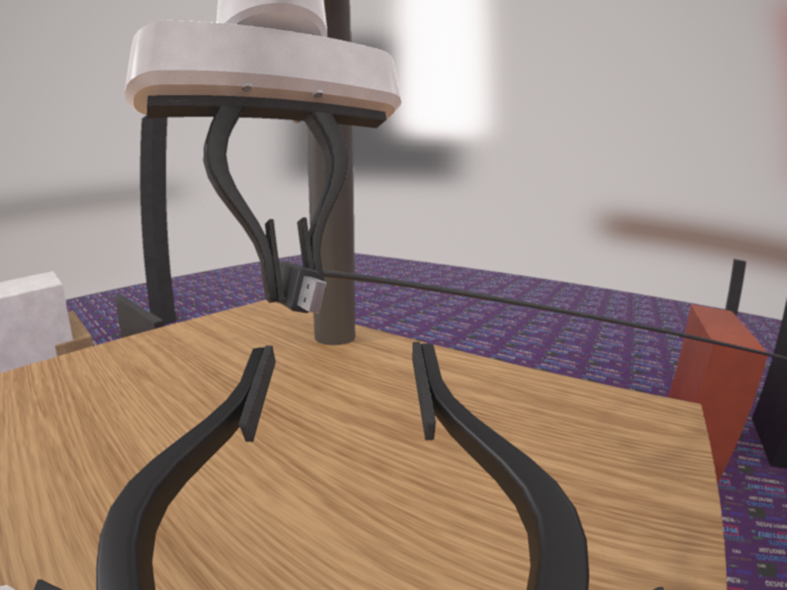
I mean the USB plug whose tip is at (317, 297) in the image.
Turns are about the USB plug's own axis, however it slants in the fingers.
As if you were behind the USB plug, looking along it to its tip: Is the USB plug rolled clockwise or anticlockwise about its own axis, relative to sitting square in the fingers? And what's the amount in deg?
17° anticlockwise
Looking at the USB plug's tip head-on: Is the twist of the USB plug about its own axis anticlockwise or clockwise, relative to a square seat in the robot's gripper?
clockwise
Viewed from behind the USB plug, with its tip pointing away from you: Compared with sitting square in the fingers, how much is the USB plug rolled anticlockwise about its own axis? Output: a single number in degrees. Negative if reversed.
17
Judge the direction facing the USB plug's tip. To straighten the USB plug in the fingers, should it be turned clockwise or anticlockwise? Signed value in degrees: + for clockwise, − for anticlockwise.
-17
